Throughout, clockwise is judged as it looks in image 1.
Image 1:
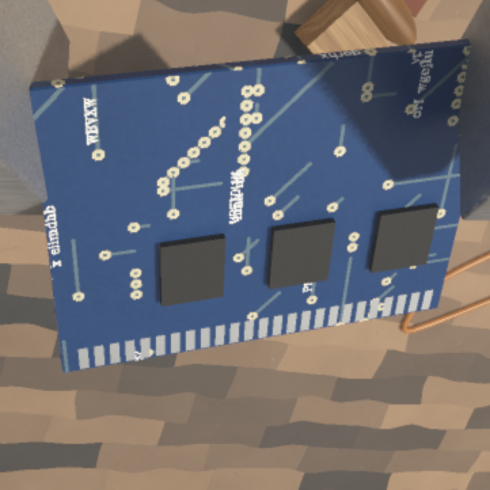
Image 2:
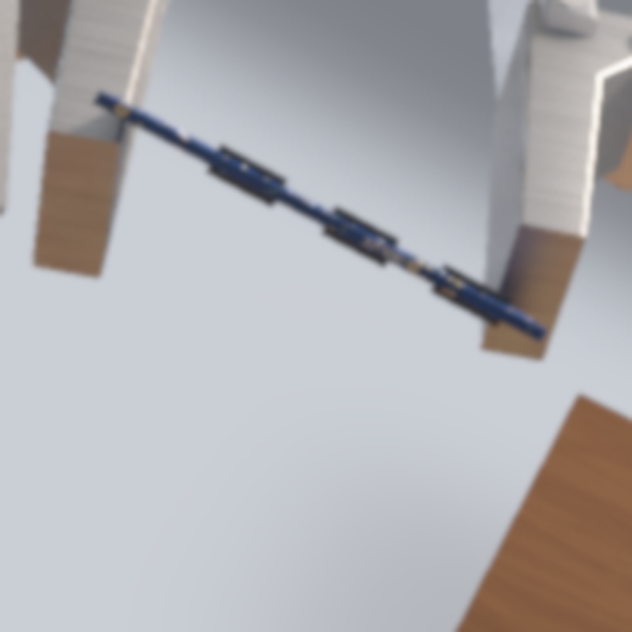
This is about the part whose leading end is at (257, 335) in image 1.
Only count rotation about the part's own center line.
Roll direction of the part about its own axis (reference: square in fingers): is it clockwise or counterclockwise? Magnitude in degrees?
17° counterclockwise
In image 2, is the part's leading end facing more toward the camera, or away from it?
Toward
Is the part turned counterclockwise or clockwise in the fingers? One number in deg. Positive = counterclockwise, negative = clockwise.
17
